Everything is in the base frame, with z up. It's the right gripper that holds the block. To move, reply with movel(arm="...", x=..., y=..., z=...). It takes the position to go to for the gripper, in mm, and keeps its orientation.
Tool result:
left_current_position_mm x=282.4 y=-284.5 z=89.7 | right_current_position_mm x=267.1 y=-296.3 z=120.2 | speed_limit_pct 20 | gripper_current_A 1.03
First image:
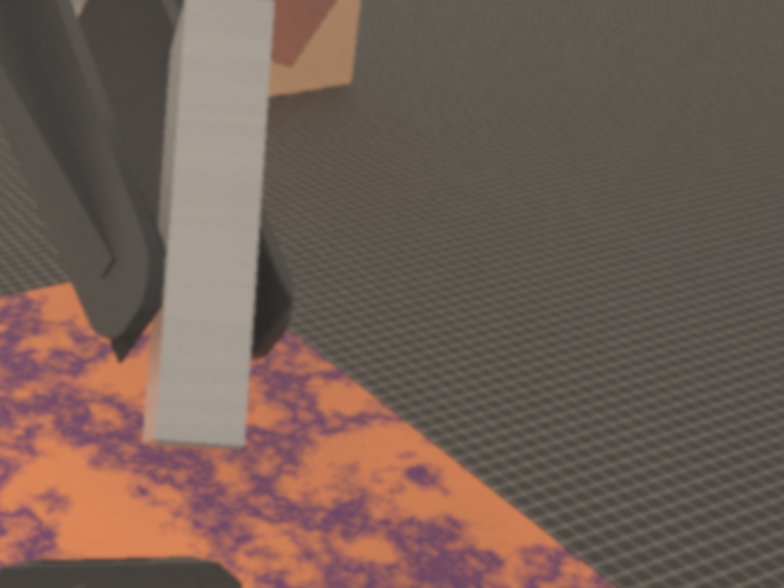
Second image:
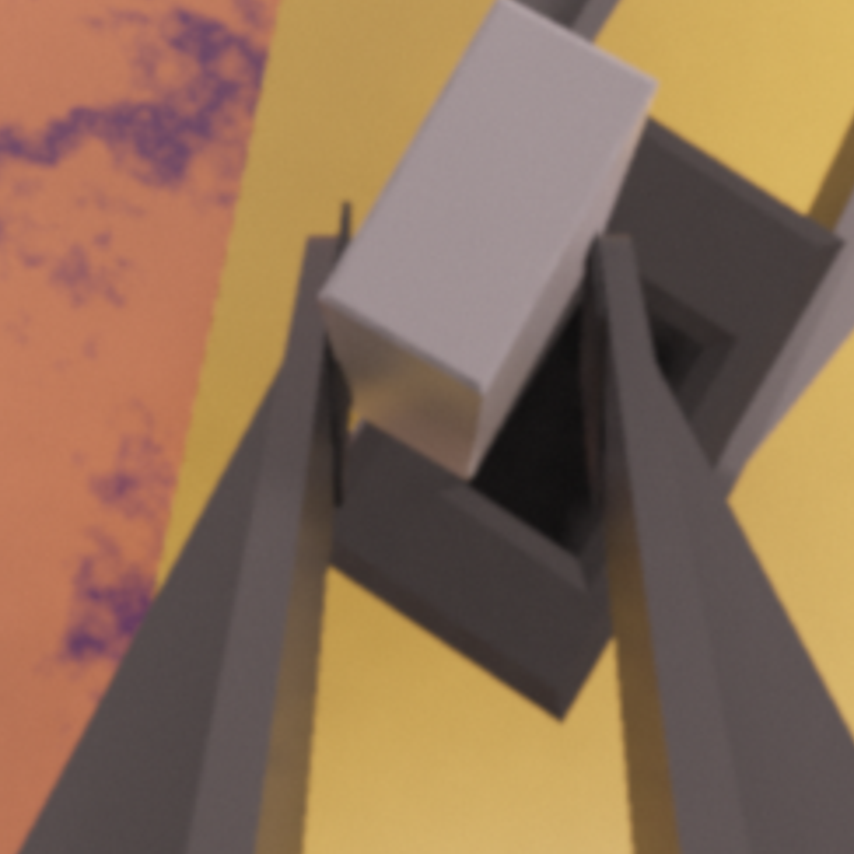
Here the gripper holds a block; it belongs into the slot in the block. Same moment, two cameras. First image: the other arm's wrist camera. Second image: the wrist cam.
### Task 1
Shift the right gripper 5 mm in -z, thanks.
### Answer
movel(arm="right", x=267.1, y=-296.3, z=115.2)

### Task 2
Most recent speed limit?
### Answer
20%
